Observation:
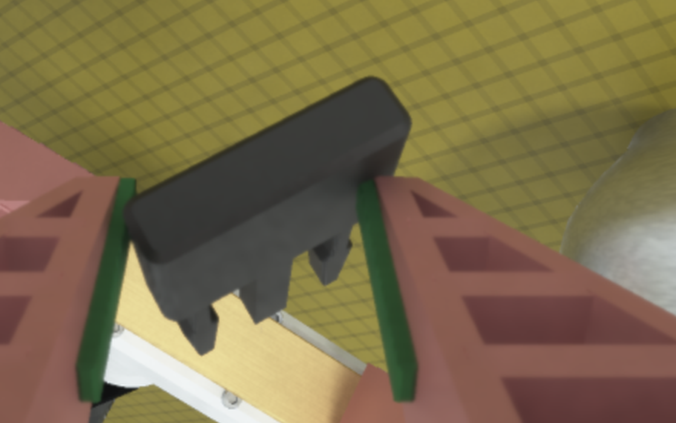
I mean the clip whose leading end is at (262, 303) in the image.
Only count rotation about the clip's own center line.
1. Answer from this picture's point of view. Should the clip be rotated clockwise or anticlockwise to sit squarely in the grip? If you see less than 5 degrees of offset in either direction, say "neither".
Clockwise
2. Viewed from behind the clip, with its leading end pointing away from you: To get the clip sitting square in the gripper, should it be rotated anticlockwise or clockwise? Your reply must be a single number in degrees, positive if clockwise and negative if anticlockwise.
30
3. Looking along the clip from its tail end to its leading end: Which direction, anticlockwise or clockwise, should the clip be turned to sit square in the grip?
Clockwise
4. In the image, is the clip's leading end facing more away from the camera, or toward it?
Away
